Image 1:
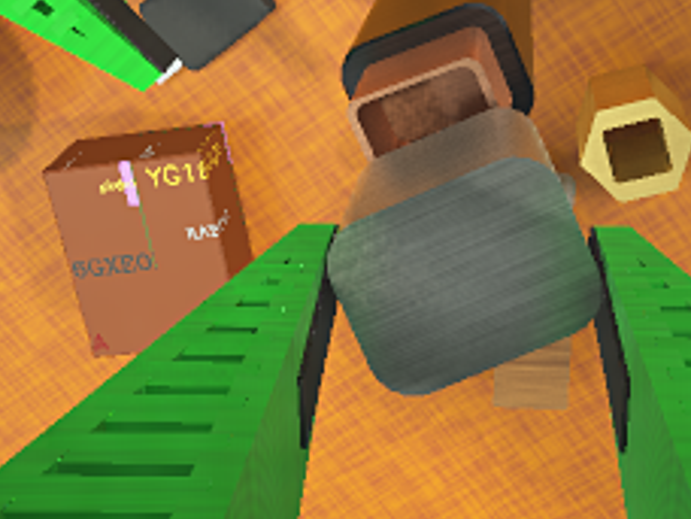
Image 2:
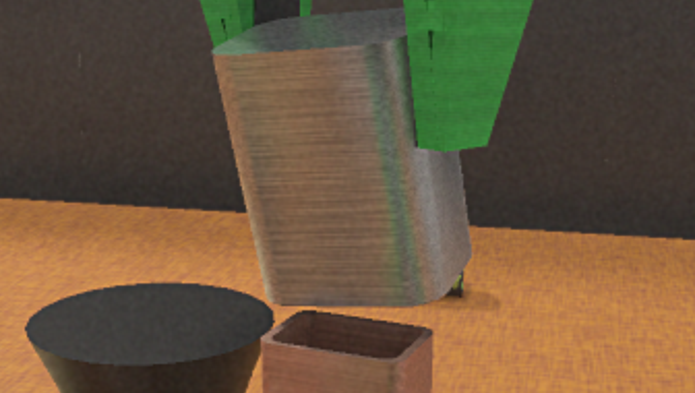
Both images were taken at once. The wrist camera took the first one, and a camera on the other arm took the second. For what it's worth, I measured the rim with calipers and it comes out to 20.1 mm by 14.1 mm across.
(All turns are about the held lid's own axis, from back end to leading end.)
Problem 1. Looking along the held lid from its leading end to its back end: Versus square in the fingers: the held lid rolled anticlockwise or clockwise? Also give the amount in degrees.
23.7 deg clockwise
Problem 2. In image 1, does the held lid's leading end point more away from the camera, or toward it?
Away
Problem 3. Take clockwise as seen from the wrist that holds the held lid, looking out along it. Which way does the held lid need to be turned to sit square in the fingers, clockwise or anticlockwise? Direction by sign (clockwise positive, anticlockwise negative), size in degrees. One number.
23.7
